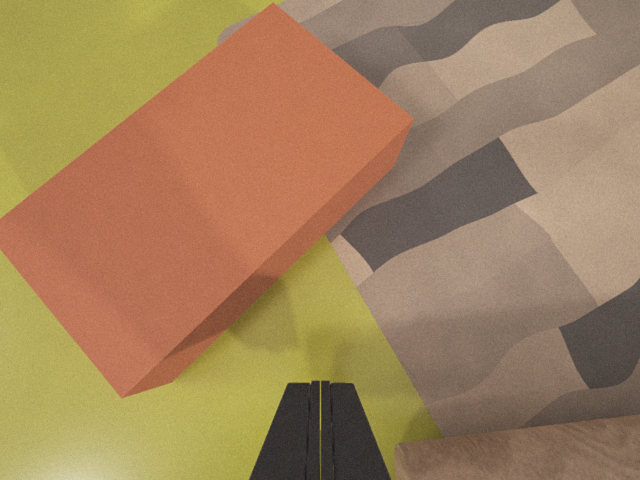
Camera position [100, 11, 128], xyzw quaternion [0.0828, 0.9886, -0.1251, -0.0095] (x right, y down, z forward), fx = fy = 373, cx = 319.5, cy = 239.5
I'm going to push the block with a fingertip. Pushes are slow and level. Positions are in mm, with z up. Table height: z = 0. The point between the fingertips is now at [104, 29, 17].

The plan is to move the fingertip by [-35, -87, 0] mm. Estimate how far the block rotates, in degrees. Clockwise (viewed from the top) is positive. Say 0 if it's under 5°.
-17

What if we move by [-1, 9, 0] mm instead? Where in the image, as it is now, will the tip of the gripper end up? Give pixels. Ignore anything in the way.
[330, 438]
